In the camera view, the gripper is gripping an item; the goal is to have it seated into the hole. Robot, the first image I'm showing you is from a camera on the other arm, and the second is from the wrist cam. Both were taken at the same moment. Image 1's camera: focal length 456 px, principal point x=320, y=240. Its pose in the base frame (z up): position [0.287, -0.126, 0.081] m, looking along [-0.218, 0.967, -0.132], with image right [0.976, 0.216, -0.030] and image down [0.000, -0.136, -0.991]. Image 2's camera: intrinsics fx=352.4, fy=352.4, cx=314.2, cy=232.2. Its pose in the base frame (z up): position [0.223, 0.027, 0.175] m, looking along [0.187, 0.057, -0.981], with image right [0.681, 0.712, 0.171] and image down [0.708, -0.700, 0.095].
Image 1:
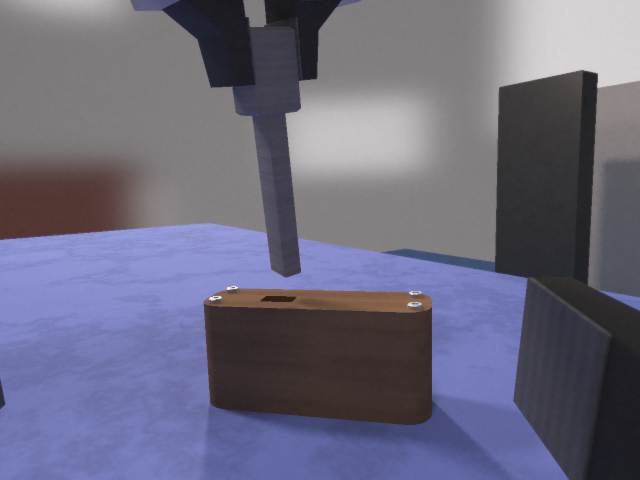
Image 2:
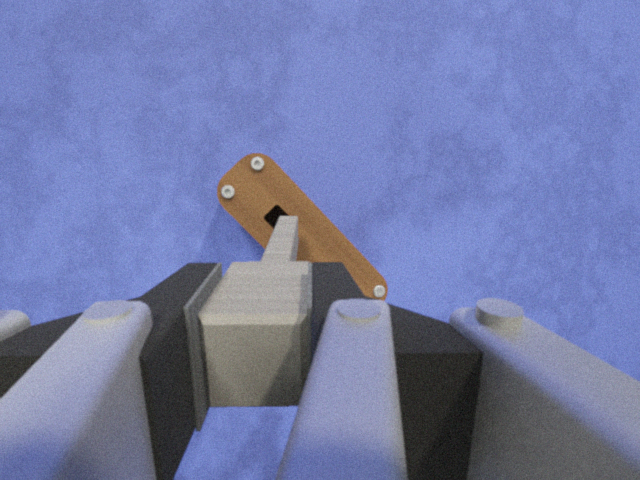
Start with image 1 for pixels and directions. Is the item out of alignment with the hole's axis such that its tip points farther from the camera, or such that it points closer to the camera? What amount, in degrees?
farther, 12°

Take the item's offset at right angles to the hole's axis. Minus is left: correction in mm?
-3.0 mm

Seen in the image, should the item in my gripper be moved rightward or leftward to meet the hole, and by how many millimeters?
Leftward, 3.0 mm

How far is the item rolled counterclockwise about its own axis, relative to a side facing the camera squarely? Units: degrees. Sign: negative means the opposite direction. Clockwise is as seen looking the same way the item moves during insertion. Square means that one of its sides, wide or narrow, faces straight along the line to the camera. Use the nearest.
29

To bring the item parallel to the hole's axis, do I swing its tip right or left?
left

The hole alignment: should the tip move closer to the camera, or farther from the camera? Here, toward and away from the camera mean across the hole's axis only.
farther

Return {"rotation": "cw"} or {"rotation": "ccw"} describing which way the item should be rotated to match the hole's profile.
{"rotation": "ccw"}
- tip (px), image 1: x=285, y=270
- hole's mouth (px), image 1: x=278, y=298
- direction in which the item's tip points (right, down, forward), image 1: [0.08, 0.94, 0.34]
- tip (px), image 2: x=288, y=230
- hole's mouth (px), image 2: x=280, y=221
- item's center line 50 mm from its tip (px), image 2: x=274, y=285
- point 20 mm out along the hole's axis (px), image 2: x=285, y=225
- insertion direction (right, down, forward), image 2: [-0.17, -0.09, 0.98]
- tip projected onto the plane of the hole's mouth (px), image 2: x=286, y=228
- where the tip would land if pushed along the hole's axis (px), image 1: x=287, y=299

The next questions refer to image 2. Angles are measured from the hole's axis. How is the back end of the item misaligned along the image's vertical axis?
Tilted down

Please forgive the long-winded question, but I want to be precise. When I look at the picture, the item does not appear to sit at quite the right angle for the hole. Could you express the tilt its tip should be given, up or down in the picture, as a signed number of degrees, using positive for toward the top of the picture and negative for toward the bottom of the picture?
-9°
